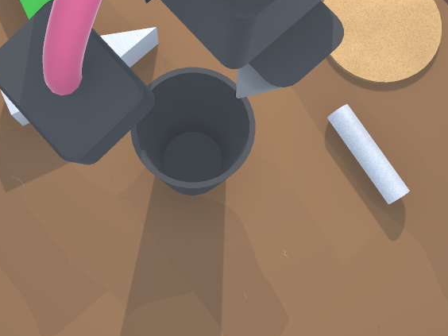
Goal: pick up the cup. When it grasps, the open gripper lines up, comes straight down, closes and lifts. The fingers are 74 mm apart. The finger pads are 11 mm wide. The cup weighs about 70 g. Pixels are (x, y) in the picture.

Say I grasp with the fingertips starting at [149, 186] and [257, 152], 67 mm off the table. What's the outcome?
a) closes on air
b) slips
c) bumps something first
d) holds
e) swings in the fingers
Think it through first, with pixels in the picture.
Way in: clear.
The fingers overlap it by 39 mm from their tips.
Width at the pads: 66 mm
Once gripped, the pads press on it about 20° from head-on.
Weight: about 70 g
Center of mass: [192, 146], 20 mm horizontally from the middle of where it's gripped
The pads can hold that.
Answer: d
